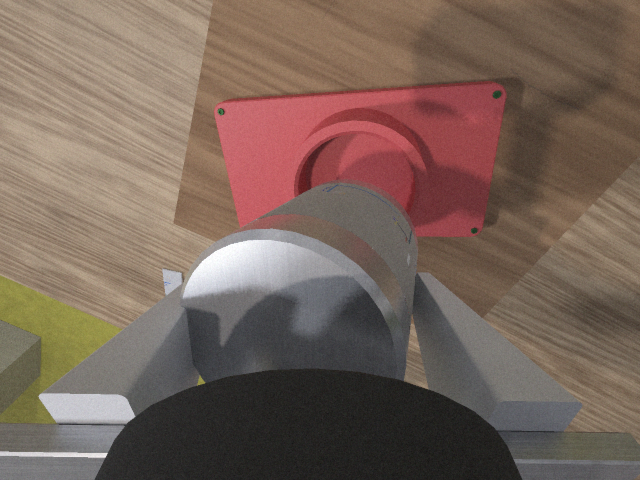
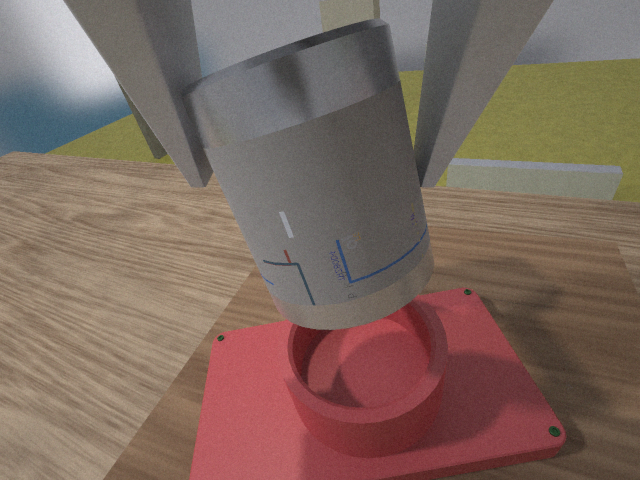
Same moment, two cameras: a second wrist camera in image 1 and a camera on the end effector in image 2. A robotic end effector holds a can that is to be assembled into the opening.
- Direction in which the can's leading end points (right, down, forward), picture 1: [0.30, -0.31, 0.90]
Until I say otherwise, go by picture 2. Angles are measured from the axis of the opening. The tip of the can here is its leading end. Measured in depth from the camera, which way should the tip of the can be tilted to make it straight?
Away from the camera
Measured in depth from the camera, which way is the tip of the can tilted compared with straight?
Toward the camera
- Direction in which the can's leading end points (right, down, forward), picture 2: [0.30, 0.85, 0.43]
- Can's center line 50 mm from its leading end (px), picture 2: (311, 149)
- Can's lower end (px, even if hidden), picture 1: (348, 246)
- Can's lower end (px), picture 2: (351, 275)
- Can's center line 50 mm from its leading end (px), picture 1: (313, 297)
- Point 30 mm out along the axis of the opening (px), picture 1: (350, 218)
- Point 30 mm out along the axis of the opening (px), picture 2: (353, 293)
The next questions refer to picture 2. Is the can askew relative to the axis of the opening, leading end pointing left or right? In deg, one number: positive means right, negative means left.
9
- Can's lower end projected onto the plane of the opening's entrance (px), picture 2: (361, 346)
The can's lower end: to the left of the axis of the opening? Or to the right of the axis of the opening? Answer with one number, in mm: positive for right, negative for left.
0.3
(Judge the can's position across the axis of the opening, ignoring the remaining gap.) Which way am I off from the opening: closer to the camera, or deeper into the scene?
Closer to the camera.
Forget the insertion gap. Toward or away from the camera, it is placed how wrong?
Too much toward the camera
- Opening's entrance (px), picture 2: (359, 336)
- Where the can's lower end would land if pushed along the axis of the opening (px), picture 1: (354, 203)
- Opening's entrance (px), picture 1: (354, 194)
